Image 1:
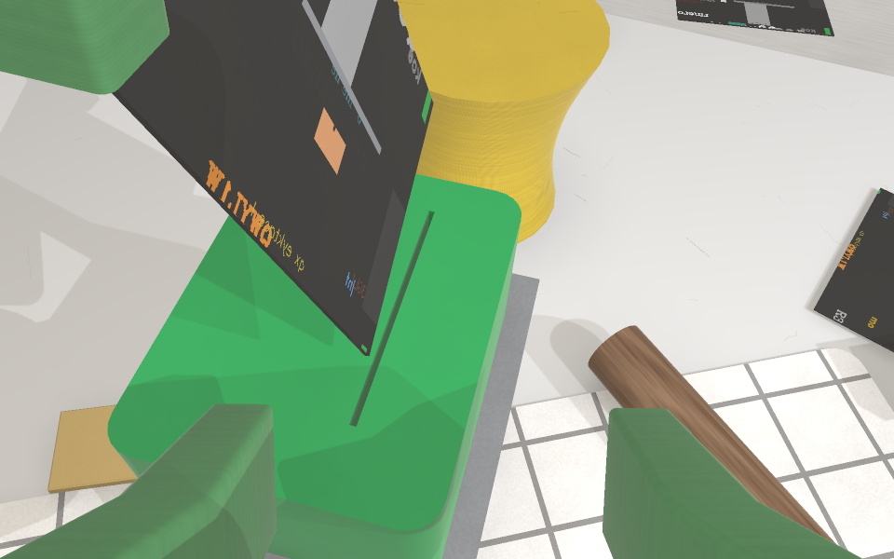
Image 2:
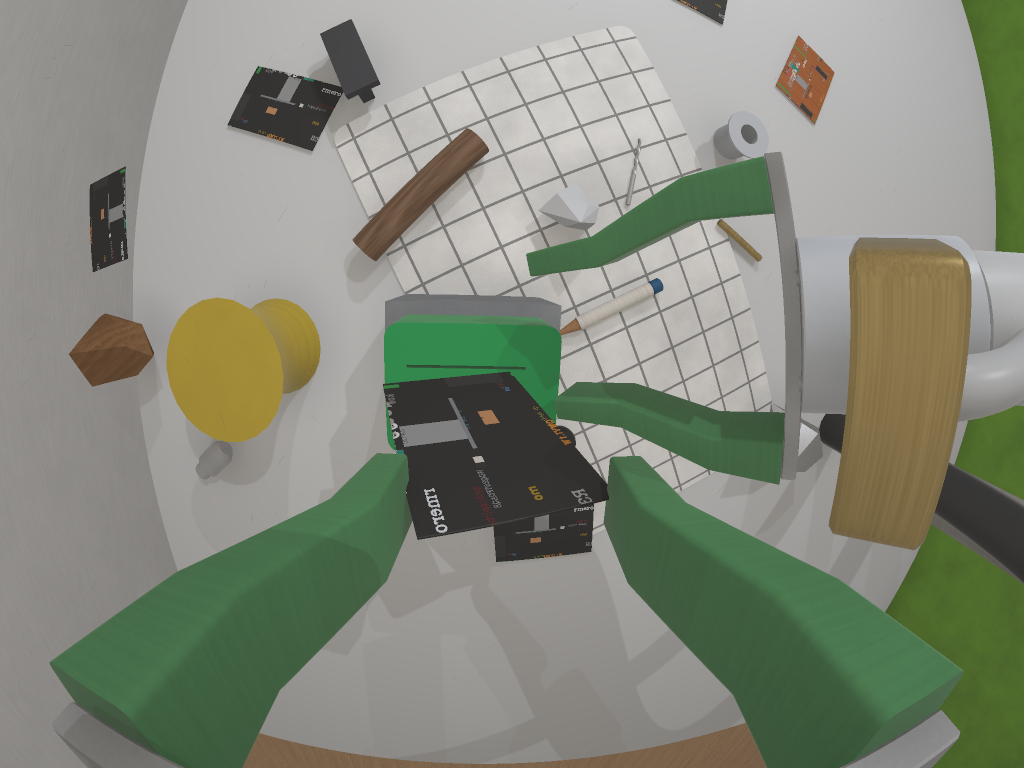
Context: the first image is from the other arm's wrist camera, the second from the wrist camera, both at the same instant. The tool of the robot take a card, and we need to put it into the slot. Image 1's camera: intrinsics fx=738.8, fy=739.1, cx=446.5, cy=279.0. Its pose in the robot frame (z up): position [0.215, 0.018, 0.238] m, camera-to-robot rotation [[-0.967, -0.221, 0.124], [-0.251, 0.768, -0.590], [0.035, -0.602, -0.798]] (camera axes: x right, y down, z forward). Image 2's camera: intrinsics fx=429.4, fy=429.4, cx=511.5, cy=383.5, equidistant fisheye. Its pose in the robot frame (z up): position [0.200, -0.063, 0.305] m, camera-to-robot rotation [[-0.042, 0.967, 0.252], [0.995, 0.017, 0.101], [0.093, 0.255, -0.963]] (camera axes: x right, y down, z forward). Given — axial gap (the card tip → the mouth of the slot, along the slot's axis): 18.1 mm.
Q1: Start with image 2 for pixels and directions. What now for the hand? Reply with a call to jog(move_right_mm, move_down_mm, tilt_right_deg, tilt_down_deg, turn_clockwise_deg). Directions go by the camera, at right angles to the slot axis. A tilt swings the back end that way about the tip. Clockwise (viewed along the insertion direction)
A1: jog(7.2, -0.5, -15, -11, 2)

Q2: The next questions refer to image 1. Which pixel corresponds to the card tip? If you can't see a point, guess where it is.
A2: (401, 221)

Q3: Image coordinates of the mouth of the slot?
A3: (396, 306)

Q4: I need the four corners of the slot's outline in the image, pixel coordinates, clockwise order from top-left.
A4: (427, 213), (433, 214), (358, 422), (350, 420)

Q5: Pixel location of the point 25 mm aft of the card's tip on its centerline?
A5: (361, 146)

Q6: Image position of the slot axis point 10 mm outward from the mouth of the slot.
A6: (395, 277)

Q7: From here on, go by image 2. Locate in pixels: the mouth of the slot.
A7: (466, 367)

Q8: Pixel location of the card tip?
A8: (448, 378)

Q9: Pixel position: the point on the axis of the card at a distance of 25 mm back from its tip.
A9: (463, 406)

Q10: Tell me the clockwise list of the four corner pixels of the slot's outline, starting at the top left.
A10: (408, 364), (523, 366), (523, 369), (408, 367)

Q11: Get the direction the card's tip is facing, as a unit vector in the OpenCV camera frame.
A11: [-0.34, -0.42, 0.84]

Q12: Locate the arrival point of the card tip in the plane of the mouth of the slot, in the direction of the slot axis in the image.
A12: (450, 368)

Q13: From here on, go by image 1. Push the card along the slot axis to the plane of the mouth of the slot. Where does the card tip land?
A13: (403, 278)

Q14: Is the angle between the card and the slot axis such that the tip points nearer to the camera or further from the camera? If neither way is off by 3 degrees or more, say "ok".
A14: Further

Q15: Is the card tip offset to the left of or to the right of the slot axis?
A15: Right

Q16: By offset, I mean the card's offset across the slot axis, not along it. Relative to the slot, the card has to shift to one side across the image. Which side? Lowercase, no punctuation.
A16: left
